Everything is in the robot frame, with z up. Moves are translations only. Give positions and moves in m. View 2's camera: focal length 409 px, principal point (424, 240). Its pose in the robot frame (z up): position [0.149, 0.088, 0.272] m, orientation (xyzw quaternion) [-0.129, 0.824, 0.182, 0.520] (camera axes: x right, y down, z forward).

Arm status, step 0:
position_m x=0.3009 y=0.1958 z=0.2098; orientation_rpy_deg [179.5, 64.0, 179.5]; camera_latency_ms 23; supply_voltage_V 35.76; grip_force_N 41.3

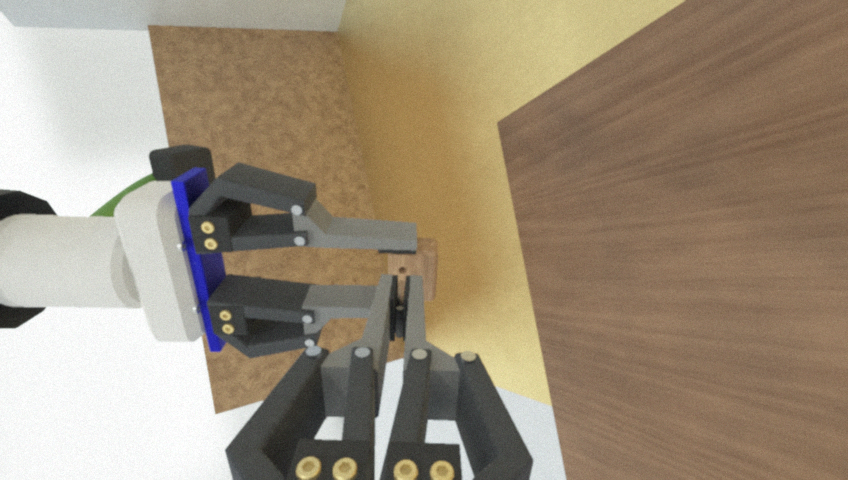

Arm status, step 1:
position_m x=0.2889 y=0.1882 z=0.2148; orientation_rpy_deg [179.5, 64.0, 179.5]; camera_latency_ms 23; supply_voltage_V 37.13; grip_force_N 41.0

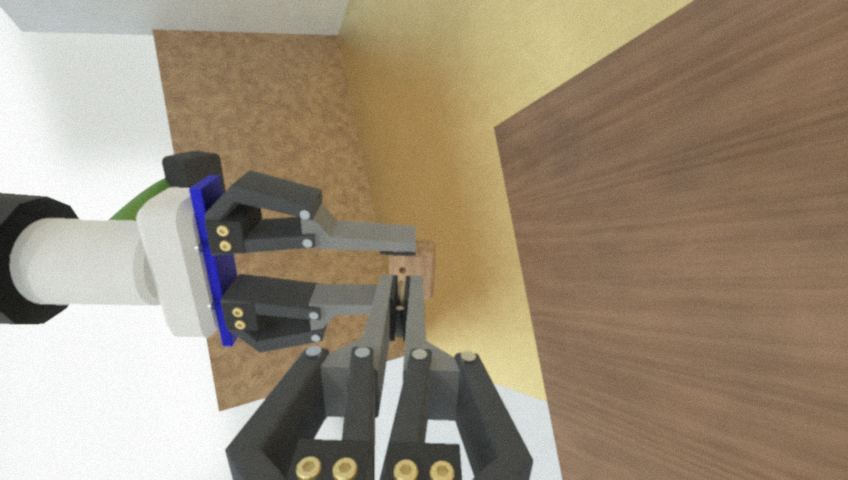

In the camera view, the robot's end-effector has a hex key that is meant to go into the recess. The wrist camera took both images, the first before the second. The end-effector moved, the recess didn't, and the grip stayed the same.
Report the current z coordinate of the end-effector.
0.2148 m

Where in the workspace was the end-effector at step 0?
x=0.3009 y=0.1958 z=0.2098

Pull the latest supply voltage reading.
37.13 V
